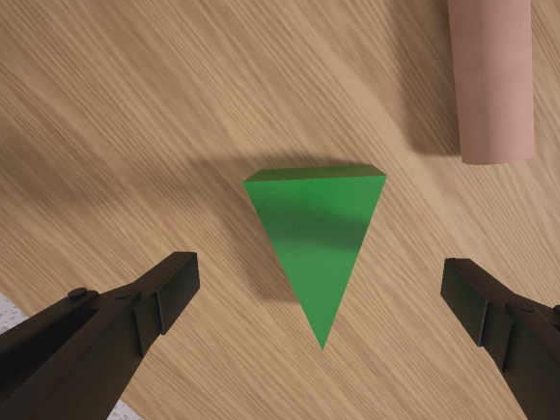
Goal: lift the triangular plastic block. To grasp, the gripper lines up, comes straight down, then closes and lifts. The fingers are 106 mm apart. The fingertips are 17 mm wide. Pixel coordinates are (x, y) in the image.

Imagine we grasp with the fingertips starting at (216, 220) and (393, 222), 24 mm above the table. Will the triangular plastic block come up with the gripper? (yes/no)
yes
